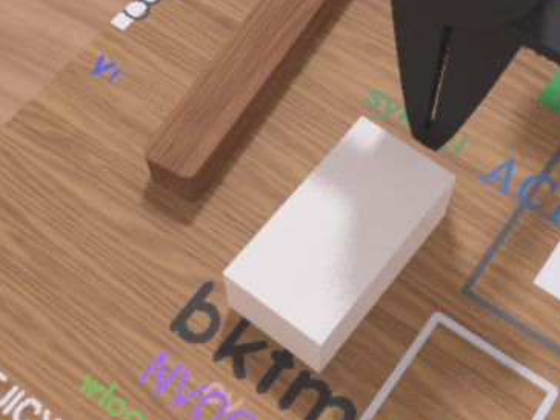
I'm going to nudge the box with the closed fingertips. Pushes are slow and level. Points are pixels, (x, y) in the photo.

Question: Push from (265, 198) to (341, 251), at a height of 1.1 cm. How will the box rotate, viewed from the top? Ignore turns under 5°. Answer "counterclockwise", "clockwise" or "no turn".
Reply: no turn
